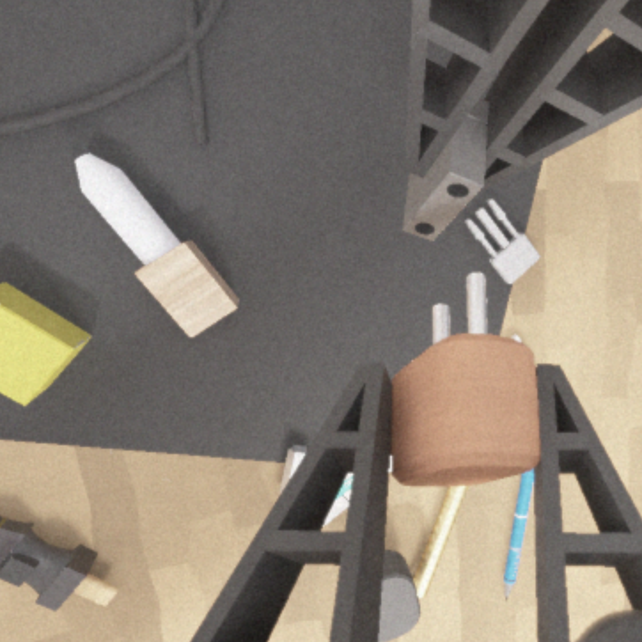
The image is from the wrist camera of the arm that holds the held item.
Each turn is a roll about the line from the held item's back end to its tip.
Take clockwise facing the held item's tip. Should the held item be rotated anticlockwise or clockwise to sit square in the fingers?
clockwise
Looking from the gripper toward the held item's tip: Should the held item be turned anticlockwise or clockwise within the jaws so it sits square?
anticlockwise
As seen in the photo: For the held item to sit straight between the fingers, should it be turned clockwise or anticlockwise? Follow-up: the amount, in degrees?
anticlockwise, 29°
